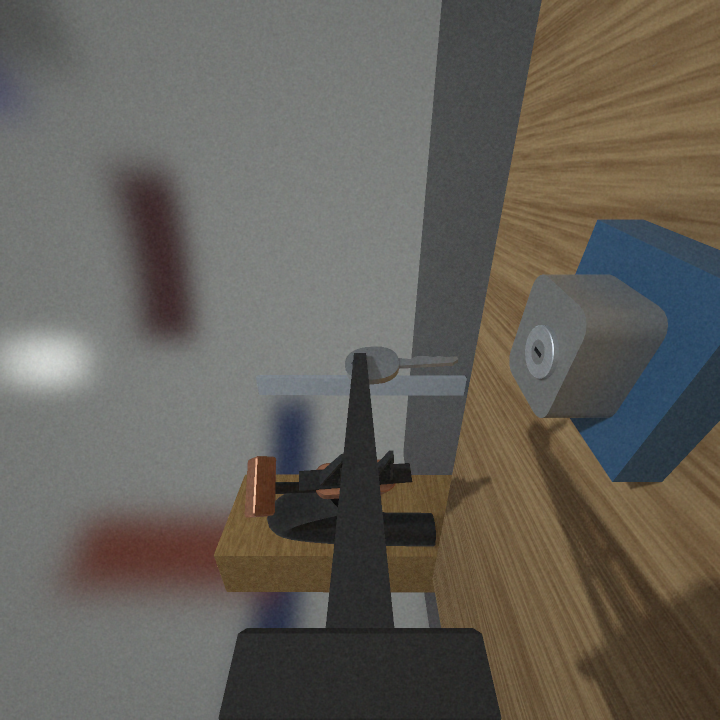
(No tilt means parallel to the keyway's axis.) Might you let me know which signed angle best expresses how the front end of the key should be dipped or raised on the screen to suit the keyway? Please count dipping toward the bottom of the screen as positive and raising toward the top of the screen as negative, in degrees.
+3.5°
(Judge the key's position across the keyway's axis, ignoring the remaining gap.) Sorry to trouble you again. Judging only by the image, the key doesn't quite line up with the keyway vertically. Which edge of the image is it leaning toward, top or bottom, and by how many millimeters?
Bottom, 3.7 mm
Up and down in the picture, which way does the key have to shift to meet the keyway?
Up
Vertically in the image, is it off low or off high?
Low
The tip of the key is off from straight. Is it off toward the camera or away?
toward
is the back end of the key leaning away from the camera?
yes
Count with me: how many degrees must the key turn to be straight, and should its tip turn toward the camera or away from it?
2.5 degrees, away from the camera.
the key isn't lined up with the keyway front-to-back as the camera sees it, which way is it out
forward, toward the camera
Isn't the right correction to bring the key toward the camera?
No
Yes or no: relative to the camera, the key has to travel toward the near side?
No
